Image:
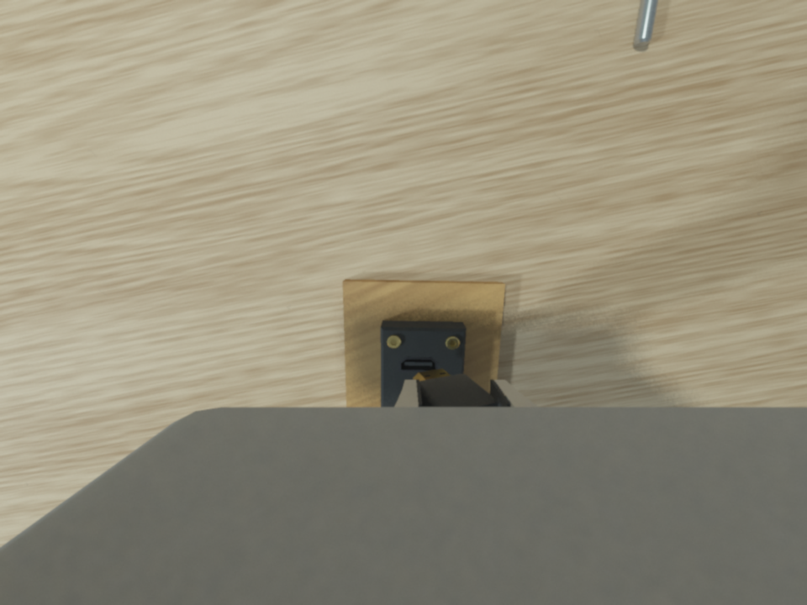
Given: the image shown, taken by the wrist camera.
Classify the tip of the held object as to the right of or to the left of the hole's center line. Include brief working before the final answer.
Tip at (430, 375), hole at (418, 364)
Gap along the axis ≈ 9.3 mm
Pushed straight in, it lands at (428, 365)
Its miss has a component of 10.3 px to the right
Scale that way ≈ 2.46 px/mm
Offset = 10.3 / 2.46 = 4.2 mm
=> right
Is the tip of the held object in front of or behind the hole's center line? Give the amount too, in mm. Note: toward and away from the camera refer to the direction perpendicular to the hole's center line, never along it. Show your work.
Tip at (430, 375), hole at (418, 364)
Gap along the axis ≈ 9.3 mm
Pushed straight in, it lands at (428, 365)
Its miss has a component of 1.5 px away from the viewer
Scale that way ≈ 2.28 px/mm
Offset = 1.5 / 2.28 = 0.7 mm
=> 0.7 mm behind
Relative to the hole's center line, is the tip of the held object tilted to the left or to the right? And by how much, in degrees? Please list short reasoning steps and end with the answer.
Tip at (430, 375)
20 mm back along its center line: (455, 400)
If it were straight, that would be at (433, 403)
The difference has a component of 22.3 px to the right
At about 3.1 px/mm, that's 22.3 / 3.1 = 7.2 mm
Its rear end leans asin(7.2 / 20) = 21° that way, so its tip points to the left
=> 21 degrees left
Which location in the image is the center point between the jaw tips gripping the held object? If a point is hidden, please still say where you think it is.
(454, 397)
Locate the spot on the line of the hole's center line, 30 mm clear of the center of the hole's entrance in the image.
(420, 403)
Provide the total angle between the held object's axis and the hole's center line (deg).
21
